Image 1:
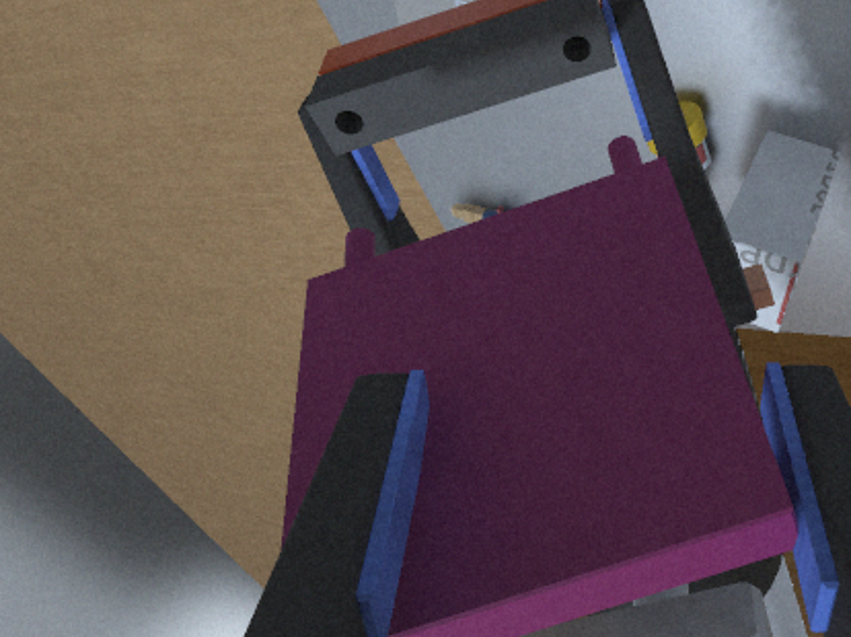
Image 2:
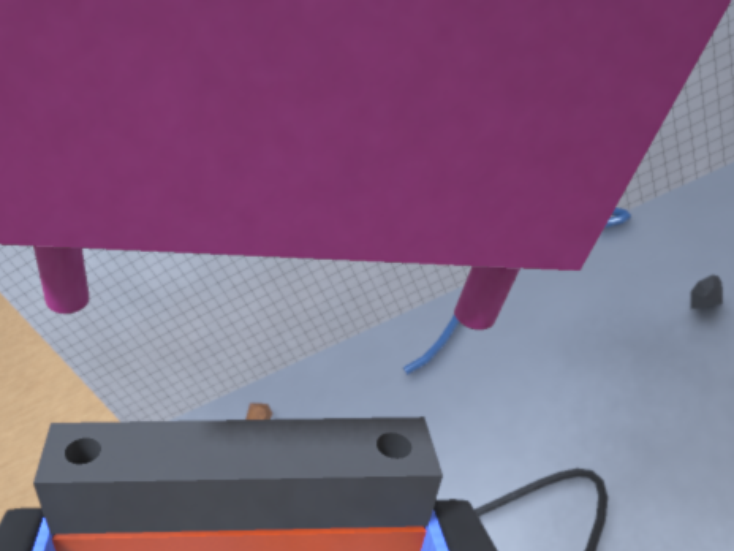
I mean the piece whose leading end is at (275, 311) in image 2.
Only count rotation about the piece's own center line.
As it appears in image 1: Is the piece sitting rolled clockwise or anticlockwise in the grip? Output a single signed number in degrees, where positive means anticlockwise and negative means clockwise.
16
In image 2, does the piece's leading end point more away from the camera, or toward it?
away
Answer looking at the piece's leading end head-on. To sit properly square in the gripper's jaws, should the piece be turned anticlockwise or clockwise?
anticlockwise
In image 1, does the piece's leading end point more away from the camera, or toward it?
away
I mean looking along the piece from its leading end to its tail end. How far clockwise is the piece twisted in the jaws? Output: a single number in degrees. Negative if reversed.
16
